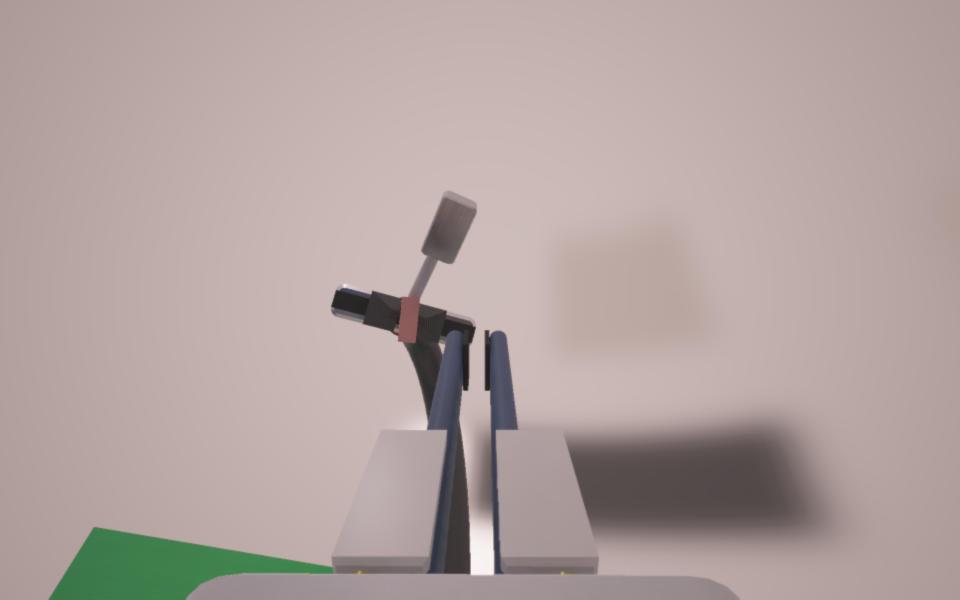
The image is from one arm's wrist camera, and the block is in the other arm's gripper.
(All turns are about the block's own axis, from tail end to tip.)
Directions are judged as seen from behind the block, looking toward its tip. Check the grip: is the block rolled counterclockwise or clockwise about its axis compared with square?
clockwise
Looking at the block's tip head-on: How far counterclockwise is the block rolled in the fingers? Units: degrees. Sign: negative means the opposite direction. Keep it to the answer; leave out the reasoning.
10
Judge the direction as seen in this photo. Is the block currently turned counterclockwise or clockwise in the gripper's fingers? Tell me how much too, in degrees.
10 degrees counterclockwise
